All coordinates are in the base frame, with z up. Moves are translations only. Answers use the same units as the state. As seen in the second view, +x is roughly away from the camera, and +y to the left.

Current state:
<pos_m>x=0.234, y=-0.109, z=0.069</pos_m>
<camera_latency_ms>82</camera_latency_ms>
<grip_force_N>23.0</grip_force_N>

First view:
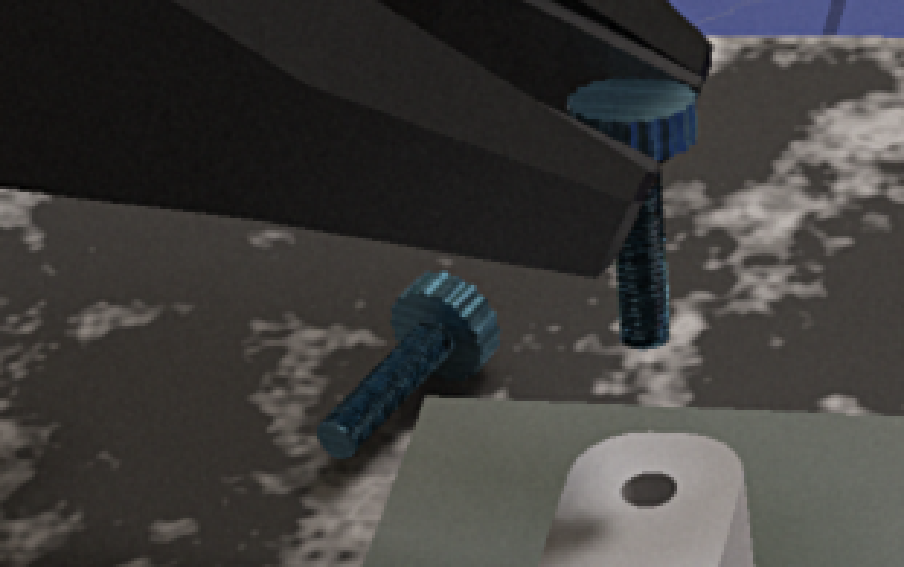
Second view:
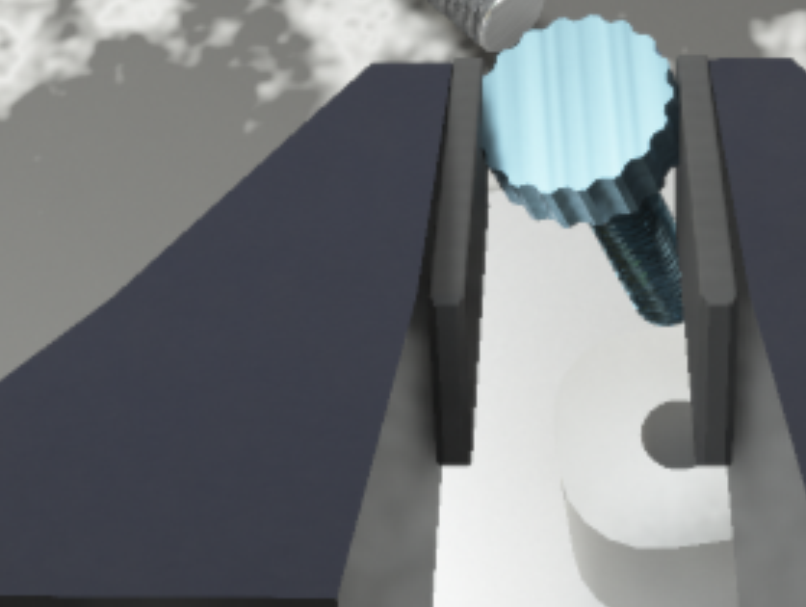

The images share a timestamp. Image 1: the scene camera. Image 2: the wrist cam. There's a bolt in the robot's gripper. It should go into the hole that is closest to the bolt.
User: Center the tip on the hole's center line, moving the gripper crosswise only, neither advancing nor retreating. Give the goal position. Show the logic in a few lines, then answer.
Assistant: Now at x=0.234, y=-0.109, z=0.069
Move by x=-0.002, y=0.000, z=0.000
x: 0.234 - 0.002 = 0.232
y: -0.109 + 0.000 = -0.109
z: 0.069 + 0.000 = 0.069
So: x=0.232, y=-0.109, z=0.069
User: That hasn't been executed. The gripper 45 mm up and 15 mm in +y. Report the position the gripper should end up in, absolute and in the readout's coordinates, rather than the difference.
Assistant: x=0.234, y=-0.094, z=0.114
